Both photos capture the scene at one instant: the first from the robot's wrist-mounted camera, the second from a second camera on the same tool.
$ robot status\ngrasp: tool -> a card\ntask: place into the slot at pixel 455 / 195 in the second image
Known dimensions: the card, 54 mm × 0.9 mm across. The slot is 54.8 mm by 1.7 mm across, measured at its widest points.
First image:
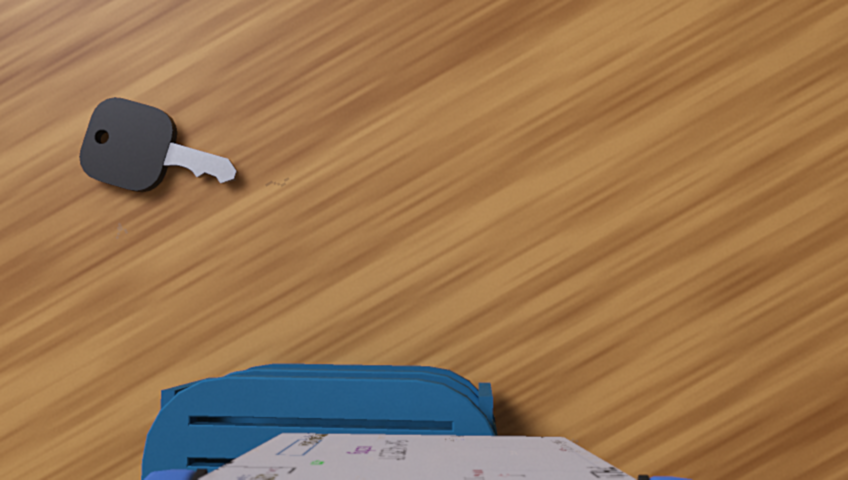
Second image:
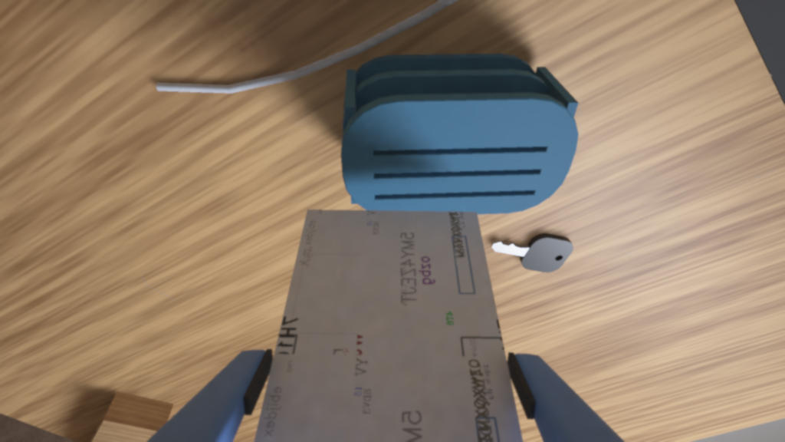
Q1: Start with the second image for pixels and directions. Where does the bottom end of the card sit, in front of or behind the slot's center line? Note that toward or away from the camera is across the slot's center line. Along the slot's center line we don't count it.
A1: in front

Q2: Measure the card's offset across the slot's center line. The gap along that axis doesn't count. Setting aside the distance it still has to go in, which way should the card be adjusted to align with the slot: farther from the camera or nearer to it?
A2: Farther

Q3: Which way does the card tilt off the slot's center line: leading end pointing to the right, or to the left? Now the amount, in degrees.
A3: 5 degrees right

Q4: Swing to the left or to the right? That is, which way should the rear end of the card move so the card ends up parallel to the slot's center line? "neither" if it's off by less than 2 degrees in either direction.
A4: right

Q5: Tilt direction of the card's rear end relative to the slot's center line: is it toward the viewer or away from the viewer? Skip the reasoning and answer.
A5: away
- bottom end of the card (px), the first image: [423, 437]
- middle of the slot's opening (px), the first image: [319, 423]
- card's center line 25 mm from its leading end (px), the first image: [422, 453]
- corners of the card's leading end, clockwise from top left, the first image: [290, 433], [556, 437], [556, 441], [289, 438]
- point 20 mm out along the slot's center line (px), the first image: [296, 440]
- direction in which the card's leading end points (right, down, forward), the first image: [0.00, 0.15, 0.99]
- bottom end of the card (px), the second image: [392, 211]
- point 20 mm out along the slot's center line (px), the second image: [466, 234]
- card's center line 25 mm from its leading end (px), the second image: [391, 271]
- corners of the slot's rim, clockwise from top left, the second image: [376, 195], [533, 190], [532, 194], [376, 199]
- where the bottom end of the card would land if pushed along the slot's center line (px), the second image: [390, 194]
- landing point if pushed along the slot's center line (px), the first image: [426, 430]

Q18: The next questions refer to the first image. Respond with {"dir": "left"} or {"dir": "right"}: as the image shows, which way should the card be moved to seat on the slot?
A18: {"dir": "left"}

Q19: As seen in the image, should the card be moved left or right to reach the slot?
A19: Left

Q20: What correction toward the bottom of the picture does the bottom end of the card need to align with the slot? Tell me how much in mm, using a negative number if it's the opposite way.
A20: -1.1

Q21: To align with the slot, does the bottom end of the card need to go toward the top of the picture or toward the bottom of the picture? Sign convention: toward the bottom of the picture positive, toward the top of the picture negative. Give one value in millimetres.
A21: -1.1
